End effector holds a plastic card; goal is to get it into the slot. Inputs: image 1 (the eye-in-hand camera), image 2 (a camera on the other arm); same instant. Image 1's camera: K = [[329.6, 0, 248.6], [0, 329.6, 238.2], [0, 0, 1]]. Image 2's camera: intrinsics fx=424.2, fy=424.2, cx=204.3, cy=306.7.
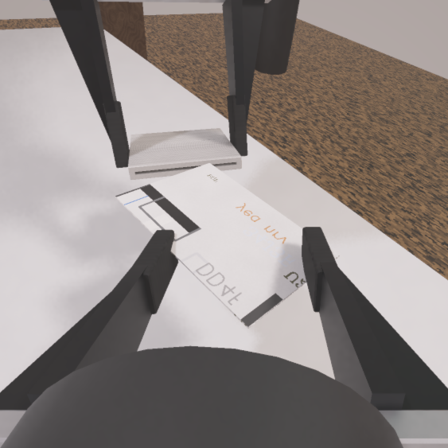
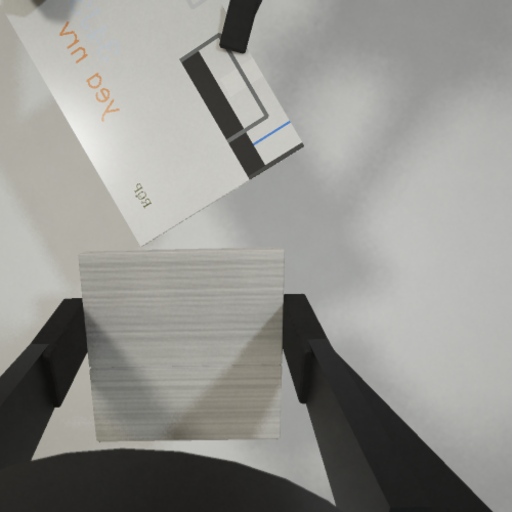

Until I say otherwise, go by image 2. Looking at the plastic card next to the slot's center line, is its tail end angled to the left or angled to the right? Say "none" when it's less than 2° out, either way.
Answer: left
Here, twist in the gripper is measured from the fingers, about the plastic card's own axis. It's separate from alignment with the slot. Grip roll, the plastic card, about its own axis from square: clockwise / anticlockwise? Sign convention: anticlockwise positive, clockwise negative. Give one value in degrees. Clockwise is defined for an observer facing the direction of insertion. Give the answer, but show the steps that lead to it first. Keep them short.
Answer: Across its tip, its midline runs from (145, 244) to (299, 149)
Square in the fingers, that would run from (142, 241) to (295, 157)
So it's rolled about 14° clockwise
So: -14
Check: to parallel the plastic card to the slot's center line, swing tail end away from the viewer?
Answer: no
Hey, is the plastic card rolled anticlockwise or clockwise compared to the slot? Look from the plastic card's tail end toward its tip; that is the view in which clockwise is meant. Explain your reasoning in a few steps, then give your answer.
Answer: Across its tip, its midline runs from (145, 244) to (299, 149)
Matched to the slot, that would run from (144, 244) to (299, 150)
So it's rolled about 2° clockwise
So: clockwise
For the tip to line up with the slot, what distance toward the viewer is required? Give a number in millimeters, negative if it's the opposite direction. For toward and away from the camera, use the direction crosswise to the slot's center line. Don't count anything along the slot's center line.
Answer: -1.7
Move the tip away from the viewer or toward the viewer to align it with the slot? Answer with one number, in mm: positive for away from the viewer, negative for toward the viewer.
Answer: 1.7
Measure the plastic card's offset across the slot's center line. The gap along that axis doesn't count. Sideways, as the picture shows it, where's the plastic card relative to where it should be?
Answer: Too far right
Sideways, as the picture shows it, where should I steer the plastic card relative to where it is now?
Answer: Further left
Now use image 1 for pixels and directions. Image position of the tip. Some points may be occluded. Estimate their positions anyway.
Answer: (166, 178)
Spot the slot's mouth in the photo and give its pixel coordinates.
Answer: (187, 168)
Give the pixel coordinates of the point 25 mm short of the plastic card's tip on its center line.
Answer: (198, 204)
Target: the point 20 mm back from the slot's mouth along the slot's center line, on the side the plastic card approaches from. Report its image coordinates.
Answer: (192, 182)
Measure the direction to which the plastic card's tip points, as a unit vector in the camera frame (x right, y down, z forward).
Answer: [-0.69, -0.56, 0.46]
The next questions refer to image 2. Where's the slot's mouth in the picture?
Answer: (181, 250)
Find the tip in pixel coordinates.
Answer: (220, 198)
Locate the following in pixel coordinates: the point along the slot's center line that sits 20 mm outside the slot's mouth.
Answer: (179, 180)
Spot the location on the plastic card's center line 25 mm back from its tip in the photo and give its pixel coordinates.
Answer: (176, 122)
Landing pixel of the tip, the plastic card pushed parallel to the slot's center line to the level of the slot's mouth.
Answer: (221, 249)
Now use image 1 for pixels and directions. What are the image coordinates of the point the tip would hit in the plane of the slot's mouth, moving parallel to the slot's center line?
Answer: (164, 167)
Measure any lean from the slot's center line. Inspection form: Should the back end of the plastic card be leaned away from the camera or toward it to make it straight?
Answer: The back end should be leaned 17° toward the camera.
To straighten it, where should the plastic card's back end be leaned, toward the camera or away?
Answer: It should be leaned toward the camera.
